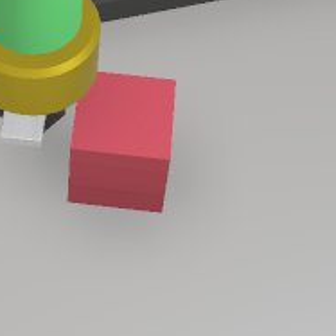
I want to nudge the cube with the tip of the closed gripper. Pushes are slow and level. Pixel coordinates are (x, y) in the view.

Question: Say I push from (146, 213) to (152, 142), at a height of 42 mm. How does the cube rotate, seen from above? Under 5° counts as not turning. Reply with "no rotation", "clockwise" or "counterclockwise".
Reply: counterclockwise
